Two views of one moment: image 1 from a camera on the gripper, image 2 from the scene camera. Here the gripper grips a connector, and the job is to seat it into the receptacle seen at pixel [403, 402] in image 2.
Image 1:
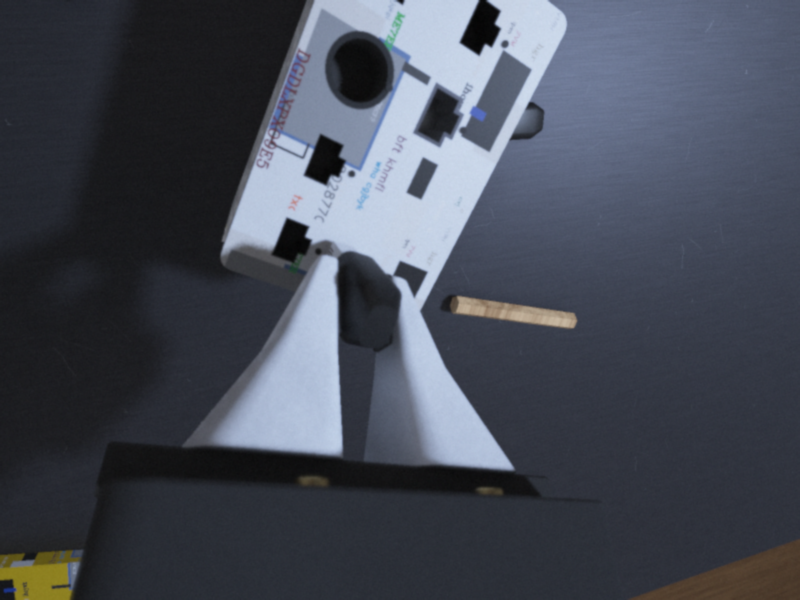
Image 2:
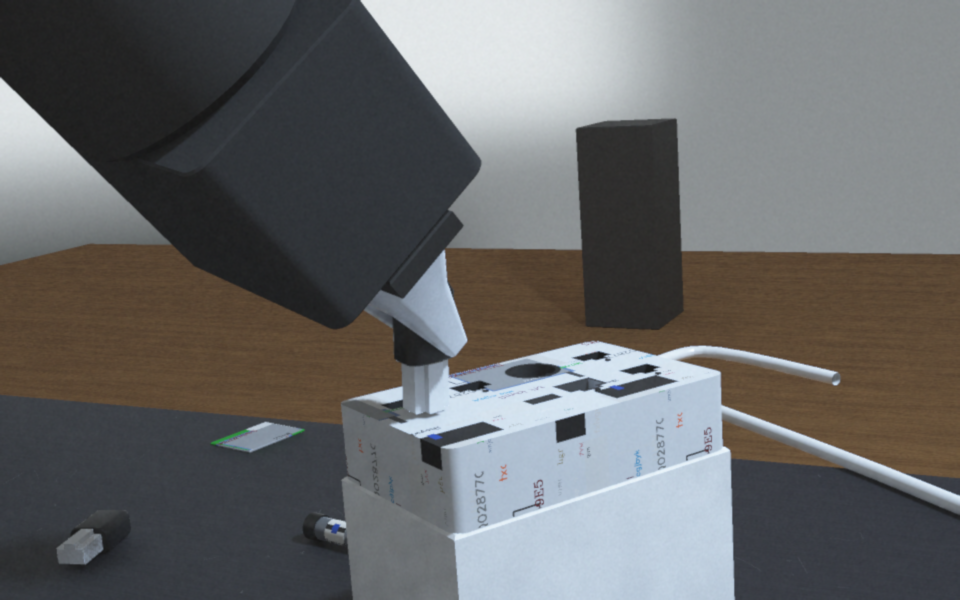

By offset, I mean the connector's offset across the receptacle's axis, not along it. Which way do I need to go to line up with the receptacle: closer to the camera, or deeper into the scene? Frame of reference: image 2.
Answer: Deeper into the scene.
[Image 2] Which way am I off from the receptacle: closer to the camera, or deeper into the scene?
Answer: Closer to the camera.
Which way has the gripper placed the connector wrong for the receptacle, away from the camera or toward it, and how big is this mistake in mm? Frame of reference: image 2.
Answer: Toward the camera, 12.5 mm.
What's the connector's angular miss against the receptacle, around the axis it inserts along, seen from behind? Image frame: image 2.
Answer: 2 degrees counterclockwise
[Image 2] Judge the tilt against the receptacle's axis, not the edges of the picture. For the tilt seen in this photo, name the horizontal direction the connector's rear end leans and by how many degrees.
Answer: Right, 3°
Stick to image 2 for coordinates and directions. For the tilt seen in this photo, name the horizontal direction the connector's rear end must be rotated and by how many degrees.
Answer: Left, 3°
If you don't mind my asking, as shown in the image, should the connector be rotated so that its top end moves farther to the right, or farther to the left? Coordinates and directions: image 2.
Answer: Its top end should move 3° farther to the left.
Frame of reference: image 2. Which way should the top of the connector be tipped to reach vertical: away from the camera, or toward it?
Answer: away
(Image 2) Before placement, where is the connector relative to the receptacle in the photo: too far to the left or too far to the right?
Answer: It's too far to the right.
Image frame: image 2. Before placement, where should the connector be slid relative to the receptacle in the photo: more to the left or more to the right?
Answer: It should be slid more to the left.
